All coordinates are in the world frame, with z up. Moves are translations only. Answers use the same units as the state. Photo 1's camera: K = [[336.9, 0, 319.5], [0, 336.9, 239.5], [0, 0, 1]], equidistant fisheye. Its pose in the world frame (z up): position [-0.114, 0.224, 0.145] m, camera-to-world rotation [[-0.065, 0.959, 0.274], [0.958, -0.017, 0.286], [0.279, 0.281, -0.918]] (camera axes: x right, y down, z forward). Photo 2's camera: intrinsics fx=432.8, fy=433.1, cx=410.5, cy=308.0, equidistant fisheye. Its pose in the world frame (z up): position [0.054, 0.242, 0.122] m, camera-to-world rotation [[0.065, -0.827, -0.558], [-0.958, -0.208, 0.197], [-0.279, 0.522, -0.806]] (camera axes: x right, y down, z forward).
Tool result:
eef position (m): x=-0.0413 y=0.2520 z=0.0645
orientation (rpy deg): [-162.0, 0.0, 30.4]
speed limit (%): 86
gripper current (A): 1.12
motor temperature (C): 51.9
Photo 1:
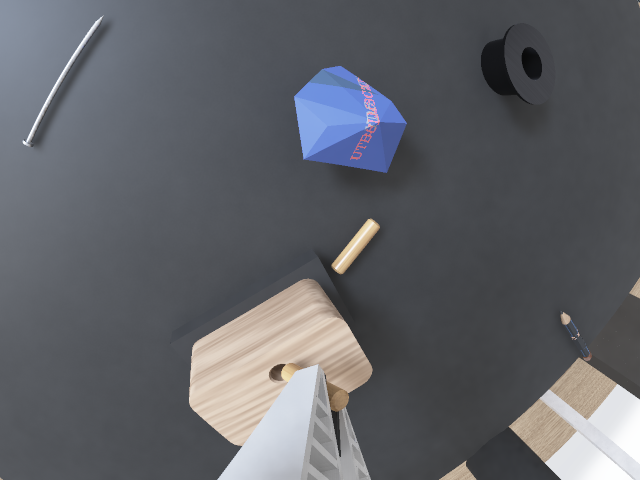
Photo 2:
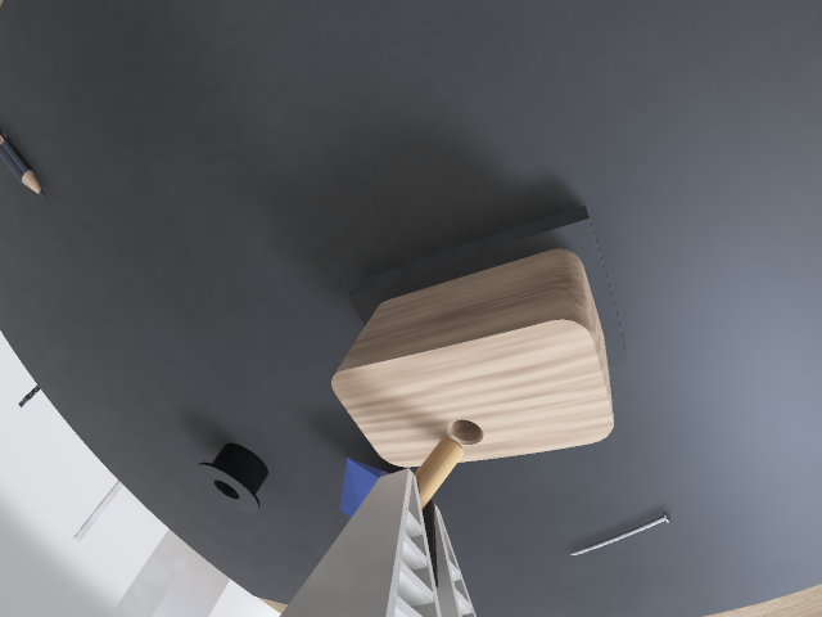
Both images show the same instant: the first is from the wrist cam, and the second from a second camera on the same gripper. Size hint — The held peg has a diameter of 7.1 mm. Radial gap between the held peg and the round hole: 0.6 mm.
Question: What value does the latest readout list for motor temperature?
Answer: 51.9 C

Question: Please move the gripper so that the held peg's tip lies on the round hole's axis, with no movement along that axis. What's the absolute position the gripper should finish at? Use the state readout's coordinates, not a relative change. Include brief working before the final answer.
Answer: Now at x=-0.0413 y=0.2520 z=0.0645
Move by x=0.0029 y=-0.0020 z=0.0000
x: -0.0413 + 0.0029 = -0.0384
y: 0.2520 - 0.0020 = 0.2500
z: 0.0645 + 0.0000 = 0.0645
=> x=-0.0384 y=0.2500 z=0.0645

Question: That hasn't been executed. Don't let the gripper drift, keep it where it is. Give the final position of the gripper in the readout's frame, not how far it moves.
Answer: x=-0.0413 y=0.2520 z=0.0645
